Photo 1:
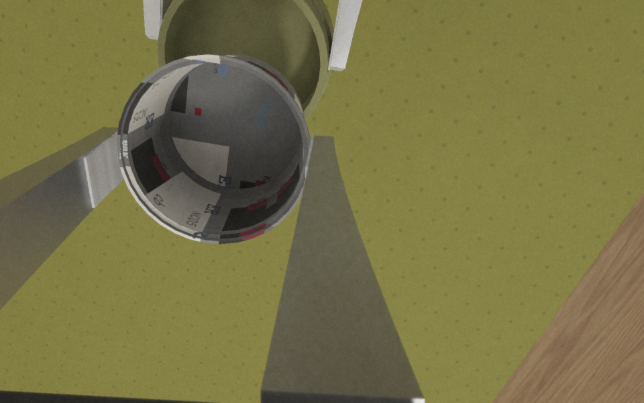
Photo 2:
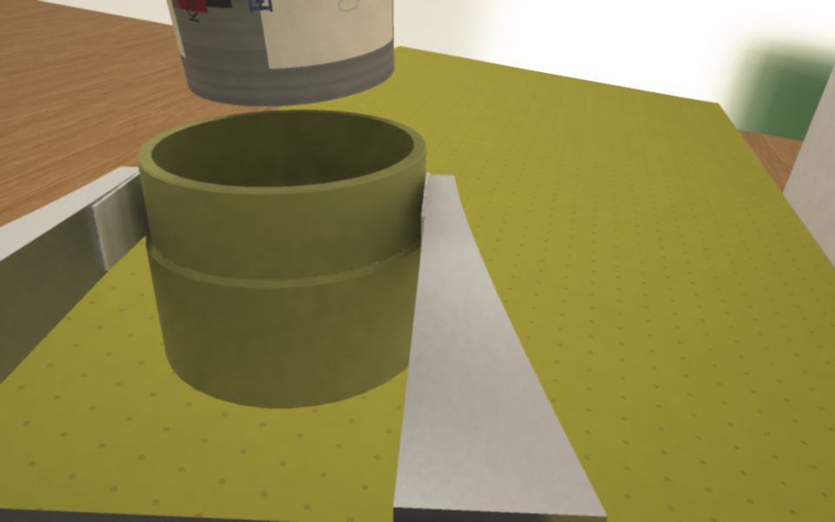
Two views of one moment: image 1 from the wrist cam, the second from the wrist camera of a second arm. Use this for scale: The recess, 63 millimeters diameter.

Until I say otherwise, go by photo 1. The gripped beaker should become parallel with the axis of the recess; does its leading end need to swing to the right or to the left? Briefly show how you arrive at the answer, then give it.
Leading end at [236, 125]
30 mm back along its center line: [223, 142]
If it were straight, that would be at [219, 150]
The difference has a component of 4.7 px to the right
At about 2.87 px/mm, that's 4.7 / 2.87 = 1.6 mm
Its back end leans asin(1.6 / 30) = 3° that way, so its leading end points to the left
=> Right
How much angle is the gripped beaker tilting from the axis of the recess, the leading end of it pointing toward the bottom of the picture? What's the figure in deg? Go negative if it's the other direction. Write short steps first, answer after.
Leading end at [236, 125]
30 mm back along its center line: [223, 142]
If it were straight, that would be at [219, 150]
The difference has a component of 7.9 px toward the top of the picture
At about 2.76 px/mm, that's 7.9 / 2.76 = 2.9 mm
Its back end leans asin(2.9 / 30) = 6° that way, so its leading end points toward the bottom of the picture
=> 6
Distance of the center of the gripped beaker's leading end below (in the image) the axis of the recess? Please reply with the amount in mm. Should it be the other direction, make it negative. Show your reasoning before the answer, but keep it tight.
Leading end at [236, 125], recess at [242, 62]
Gap along the axis ≈ 13.0 mm
Pushed straight in, it lands at [242, 116]
Its miss has a component of 53.8 px toward the bottom of the picture
Scale that way ≈ 2.43 px/mm
Offset = 53.8 / 2.43 = 22.1 mm
=> 22.1
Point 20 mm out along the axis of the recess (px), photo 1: [232, 72]
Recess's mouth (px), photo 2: [286, 143]
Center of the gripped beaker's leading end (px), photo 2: [293, 72]
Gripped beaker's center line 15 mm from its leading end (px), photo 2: [285, 13]
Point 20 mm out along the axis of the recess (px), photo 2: [280, 59]
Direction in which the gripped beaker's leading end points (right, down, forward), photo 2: [0.03, 0.85, 0.53]
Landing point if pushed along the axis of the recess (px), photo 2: [296, 120]
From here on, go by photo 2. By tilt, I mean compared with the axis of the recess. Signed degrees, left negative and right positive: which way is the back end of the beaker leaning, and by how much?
-4°
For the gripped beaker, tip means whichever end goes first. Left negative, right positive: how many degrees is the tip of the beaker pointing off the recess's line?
4°
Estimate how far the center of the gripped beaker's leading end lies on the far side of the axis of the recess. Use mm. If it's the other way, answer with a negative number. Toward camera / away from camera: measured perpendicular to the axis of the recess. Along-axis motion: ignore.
22.0
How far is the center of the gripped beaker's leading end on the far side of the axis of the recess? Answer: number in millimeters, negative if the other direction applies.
22.0
